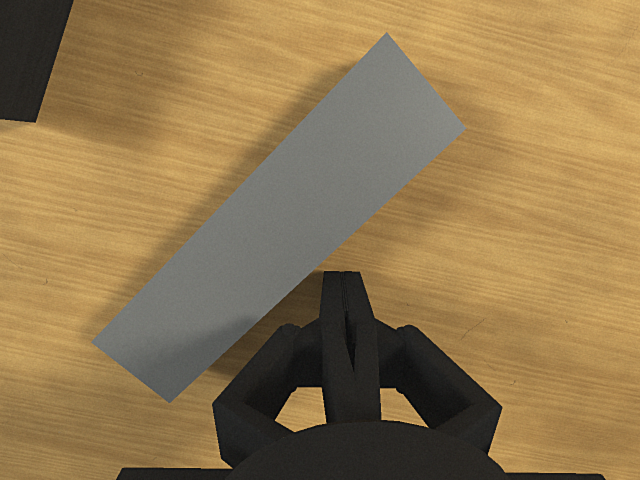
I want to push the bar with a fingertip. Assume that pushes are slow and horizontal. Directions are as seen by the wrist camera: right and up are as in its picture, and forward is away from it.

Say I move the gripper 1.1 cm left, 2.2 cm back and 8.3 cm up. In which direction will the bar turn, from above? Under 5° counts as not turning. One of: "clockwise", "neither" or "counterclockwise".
counterclockwise

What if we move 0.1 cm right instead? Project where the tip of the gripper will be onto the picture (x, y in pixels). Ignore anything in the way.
(343, 290)

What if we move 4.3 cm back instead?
(348, 308)

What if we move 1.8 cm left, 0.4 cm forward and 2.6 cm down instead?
(305, 340)
